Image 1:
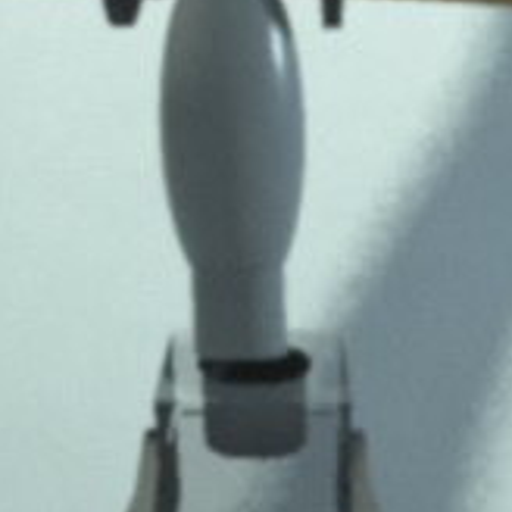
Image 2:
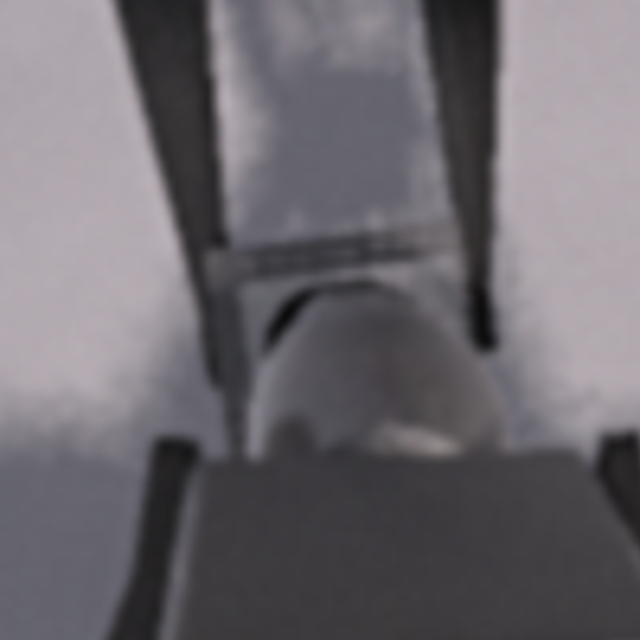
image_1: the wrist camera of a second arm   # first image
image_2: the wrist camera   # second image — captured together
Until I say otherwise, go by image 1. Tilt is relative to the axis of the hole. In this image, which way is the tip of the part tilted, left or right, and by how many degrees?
Right, 2 degrees
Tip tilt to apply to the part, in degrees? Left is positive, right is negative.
+2°
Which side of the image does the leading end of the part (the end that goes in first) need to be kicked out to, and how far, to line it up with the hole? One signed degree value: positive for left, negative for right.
2°
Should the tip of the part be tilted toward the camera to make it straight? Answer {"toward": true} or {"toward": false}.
{"toward": false}
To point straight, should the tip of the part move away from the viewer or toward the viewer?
away
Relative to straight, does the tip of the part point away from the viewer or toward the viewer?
toward
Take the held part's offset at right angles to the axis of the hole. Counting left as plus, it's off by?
1.8 mm
